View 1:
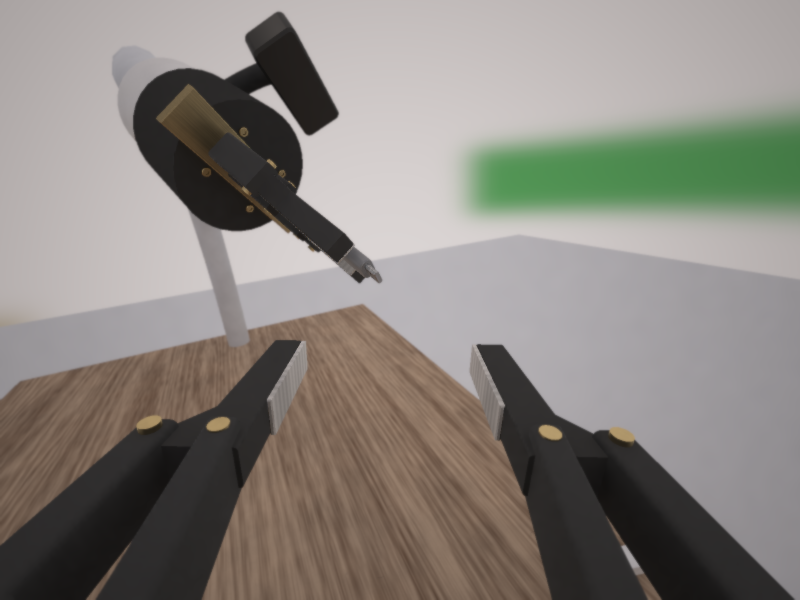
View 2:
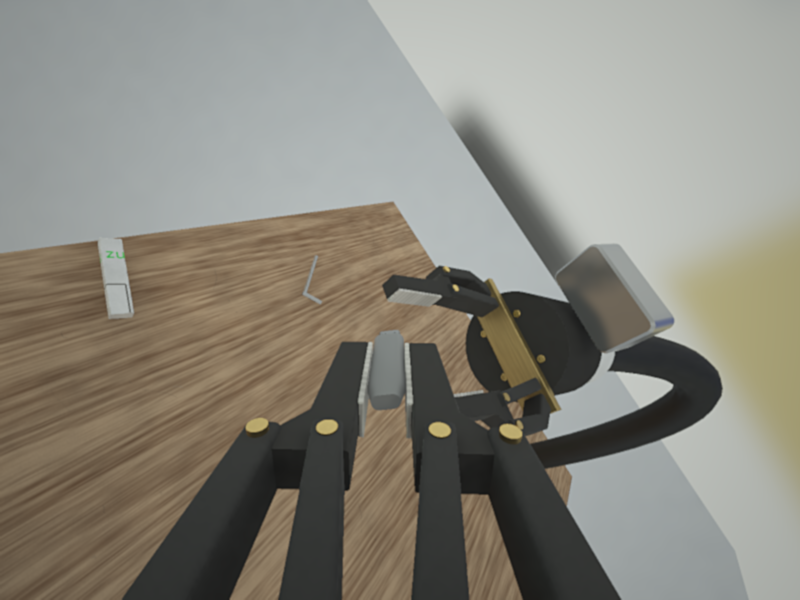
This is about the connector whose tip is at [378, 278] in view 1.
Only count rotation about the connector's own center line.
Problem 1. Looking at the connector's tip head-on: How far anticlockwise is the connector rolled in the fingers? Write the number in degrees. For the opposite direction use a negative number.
-8.4
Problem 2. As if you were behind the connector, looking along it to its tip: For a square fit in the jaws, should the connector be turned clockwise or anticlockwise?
Clockwise
